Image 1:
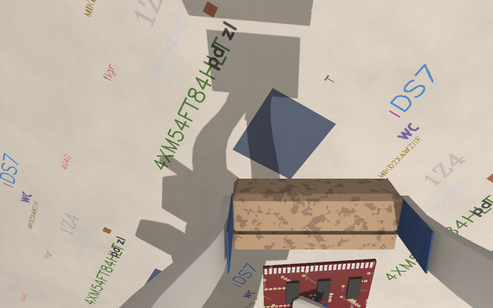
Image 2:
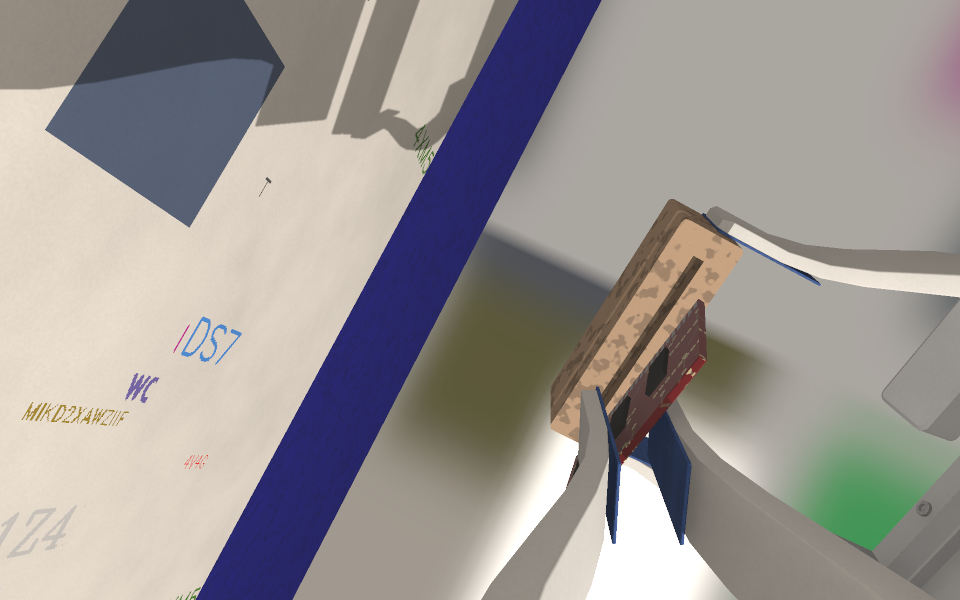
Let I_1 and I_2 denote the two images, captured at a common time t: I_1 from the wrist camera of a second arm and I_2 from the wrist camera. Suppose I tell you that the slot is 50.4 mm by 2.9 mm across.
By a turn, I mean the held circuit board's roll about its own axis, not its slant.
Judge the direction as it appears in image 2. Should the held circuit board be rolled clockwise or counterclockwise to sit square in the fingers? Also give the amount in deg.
counterclockwise, 31°

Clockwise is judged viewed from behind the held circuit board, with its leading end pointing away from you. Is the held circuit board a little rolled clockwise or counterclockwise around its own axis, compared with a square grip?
clockwise

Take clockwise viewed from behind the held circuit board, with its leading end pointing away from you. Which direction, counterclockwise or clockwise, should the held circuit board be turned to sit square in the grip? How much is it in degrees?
counterclockwise, 31°

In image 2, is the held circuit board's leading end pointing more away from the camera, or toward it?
away
